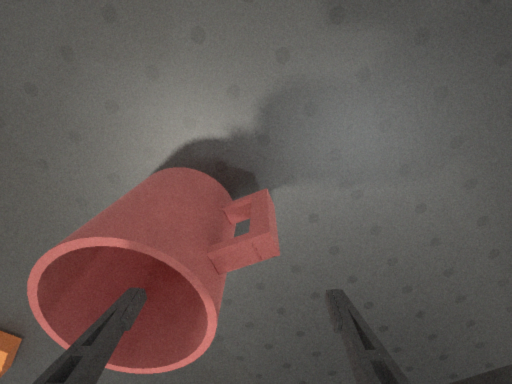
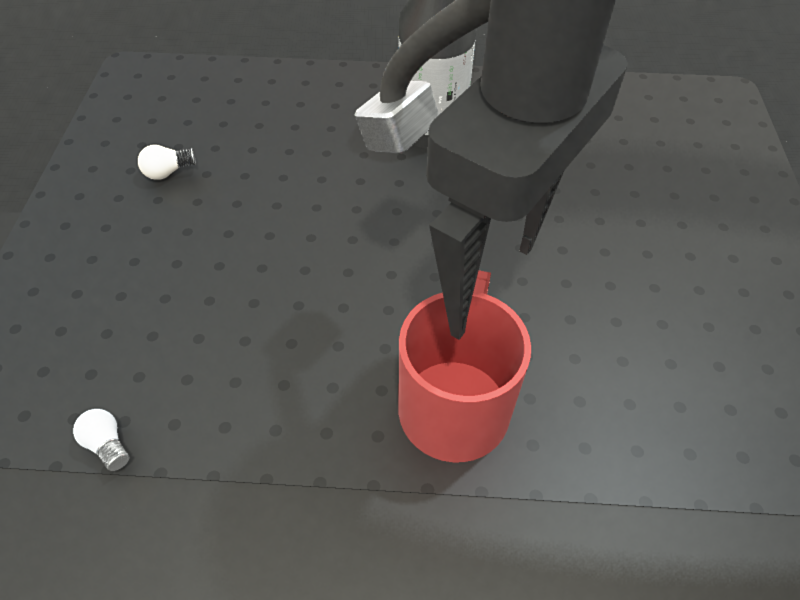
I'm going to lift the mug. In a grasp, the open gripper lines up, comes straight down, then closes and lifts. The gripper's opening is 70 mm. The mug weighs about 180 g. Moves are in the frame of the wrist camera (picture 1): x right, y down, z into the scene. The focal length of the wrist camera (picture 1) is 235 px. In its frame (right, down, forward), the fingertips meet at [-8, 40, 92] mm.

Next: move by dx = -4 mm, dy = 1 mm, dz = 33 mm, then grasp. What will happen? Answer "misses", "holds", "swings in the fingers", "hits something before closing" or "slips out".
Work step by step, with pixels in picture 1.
Open fingertips: [168, 268] and [299, 269]
Their height above the table: 46 mm
Way in: clear.
The fingers overlap it by 34 mm from their tips.
Width at the pads: 3 mm
Once gripped, the pads press on it head-on.
Weight: about 180 g
Center of mass: [176, 242], 29 mm horizontally from the middle of where it's gripped
The pads can hold that.
Answer: holds
